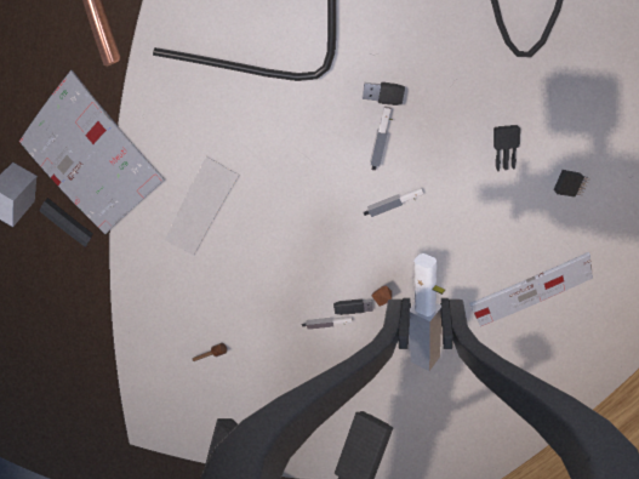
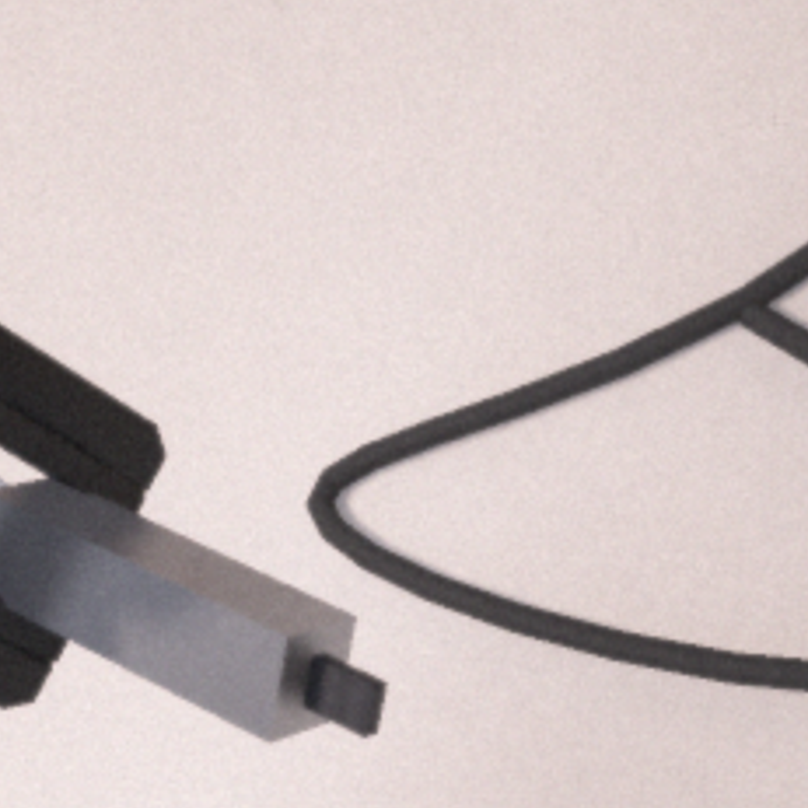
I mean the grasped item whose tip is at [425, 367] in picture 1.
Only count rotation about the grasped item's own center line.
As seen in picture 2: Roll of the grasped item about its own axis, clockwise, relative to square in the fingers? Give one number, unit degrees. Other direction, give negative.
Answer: -32

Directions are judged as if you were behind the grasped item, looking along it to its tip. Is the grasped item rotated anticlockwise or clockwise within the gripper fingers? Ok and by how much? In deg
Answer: Clockwise, 32 deg

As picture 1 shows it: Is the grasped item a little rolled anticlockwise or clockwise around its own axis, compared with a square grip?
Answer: Clockwise

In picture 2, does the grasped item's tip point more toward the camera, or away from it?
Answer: Toward
